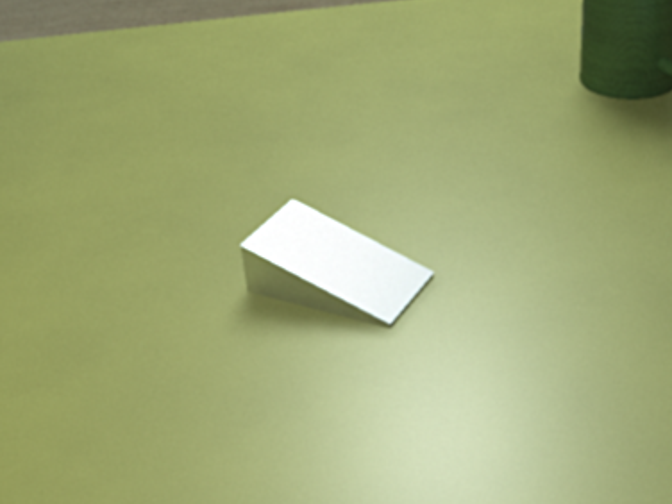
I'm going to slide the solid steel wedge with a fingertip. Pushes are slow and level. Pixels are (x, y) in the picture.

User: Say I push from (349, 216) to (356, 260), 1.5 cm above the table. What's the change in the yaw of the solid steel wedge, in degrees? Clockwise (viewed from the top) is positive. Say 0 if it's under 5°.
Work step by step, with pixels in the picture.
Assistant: In the picture, it goes mostly down.
The center of mass is at (320, 264). Projected to the push's height, it's at (319, 254).
The push's line passes right of the center of mass.
Pushing down, right of the center of mass, turns it clockwise.
Answer: 35
